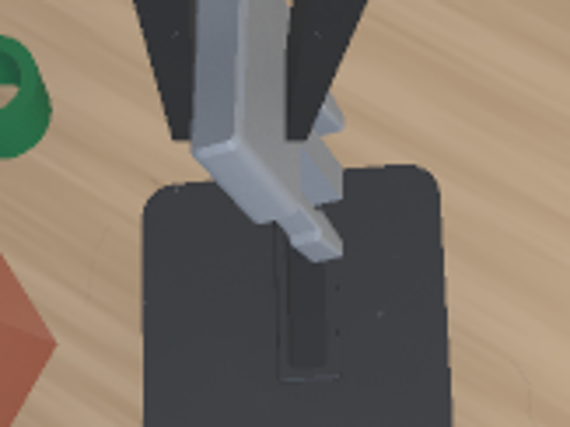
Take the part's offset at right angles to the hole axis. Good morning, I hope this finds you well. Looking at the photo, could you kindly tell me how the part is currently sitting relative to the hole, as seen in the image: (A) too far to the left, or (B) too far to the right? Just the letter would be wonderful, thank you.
B
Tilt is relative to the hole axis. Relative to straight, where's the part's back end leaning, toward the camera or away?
It's leaning away from the camera.
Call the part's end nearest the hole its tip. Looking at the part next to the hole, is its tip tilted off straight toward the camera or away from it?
Its tip is tilted off toward the camera.
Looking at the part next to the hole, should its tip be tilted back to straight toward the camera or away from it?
Its tip should be tilted back away from the camera.
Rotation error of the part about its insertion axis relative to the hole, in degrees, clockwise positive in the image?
+3
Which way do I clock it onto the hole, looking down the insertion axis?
Counterclockwise
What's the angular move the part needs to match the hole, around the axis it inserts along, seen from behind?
3 degrees counterclockwise
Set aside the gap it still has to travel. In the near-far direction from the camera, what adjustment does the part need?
Move it nearer the camera.
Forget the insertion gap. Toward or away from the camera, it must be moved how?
Toward the camera
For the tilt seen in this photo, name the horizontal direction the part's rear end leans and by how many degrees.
Left, 21°
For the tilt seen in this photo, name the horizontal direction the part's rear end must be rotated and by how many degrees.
Right, 21°
